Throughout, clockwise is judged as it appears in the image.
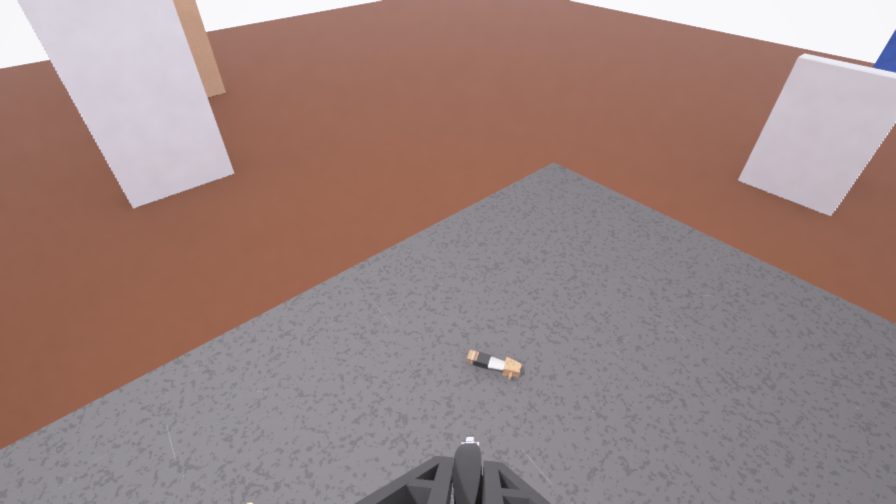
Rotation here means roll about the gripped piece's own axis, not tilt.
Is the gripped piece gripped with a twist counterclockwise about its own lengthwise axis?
yes
